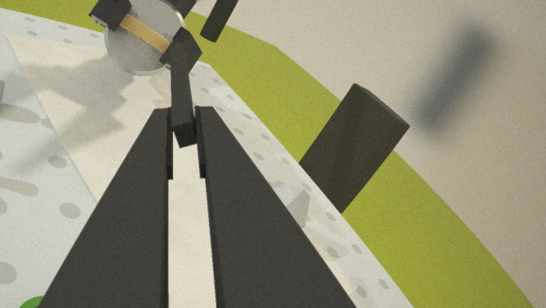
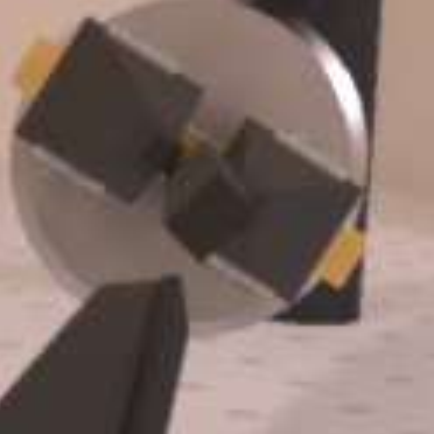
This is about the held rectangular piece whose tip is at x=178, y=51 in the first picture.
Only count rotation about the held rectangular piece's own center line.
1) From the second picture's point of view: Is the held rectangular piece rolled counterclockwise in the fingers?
No

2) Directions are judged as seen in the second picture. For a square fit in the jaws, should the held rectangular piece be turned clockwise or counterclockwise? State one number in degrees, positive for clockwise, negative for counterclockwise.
-14.2
